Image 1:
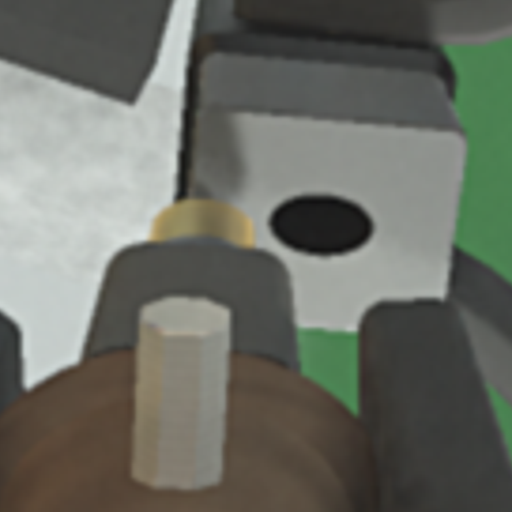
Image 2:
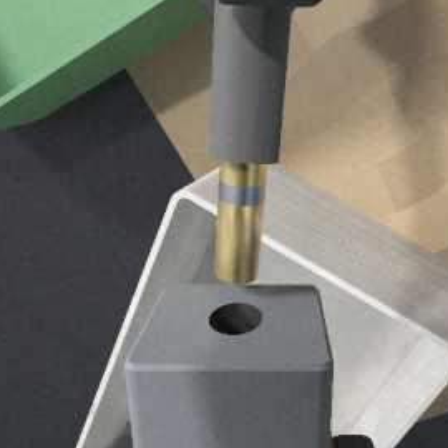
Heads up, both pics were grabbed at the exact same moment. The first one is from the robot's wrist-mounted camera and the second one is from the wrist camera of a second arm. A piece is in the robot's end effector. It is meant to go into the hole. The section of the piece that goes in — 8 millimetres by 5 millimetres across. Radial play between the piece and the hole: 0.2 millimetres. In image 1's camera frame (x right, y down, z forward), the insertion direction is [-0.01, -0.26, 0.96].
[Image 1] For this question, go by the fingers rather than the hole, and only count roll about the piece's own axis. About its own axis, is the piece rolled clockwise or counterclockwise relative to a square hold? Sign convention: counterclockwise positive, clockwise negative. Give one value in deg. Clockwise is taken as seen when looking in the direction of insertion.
-4
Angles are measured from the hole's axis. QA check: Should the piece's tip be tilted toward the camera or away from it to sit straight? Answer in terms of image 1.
The tip should be tilted 5° toward the camera.
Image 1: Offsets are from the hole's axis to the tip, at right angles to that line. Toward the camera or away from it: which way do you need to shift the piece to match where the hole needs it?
Away
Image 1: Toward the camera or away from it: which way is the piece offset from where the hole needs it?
Toward
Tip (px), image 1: (203, 229)
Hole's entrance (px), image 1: (321, 225)
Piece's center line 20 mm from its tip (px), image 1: (193, 336)
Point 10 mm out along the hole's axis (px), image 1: (328, 283)
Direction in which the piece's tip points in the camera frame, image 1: [-0.02, -0.18, 0.98]
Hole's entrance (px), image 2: (235, 317)
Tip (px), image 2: (236, 273)
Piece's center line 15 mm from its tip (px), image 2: (245, 135)
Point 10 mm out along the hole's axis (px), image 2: (232, 219)
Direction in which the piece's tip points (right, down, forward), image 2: [-0.09, 0.92, 0.39]
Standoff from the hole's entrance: 1.7 mm
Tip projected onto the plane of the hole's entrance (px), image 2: (237, 287)
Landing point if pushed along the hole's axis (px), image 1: (203, 220)
